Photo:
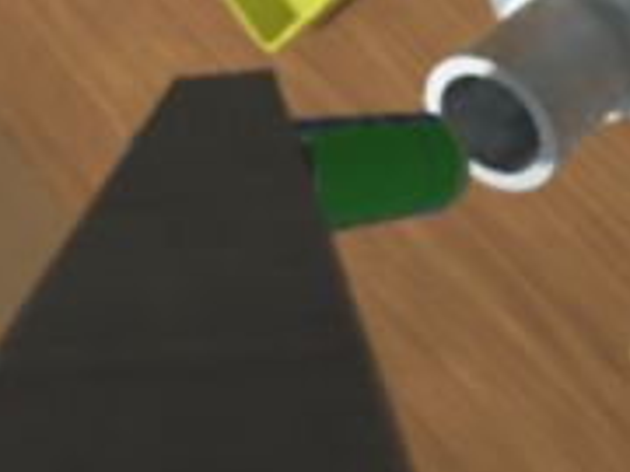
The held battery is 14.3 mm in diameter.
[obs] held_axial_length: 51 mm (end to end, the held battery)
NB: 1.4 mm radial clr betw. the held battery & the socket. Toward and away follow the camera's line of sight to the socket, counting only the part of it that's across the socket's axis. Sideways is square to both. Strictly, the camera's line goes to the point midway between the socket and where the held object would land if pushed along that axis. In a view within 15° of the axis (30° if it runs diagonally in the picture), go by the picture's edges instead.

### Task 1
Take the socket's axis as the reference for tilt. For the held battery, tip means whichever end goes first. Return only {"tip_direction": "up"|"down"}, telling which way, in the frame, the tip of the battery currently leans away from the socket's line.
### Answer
{"tip_direction": "down"}
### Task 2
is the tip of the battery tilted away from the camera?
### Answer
yes
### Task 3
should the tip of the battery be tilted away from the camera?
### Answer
no
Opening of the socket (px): (487, 124)
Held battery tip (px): (428, 161)
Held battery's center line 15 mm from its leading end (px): (362, 169)
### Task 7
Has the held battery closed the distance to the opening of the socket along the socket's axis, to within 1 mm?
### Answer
No
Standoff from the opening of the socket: 12.0 mm
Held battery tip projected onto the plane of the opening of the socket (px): (476, 120)
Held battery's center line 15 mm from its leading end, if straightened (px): (362, 218)
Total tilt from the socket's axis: 27 degrees
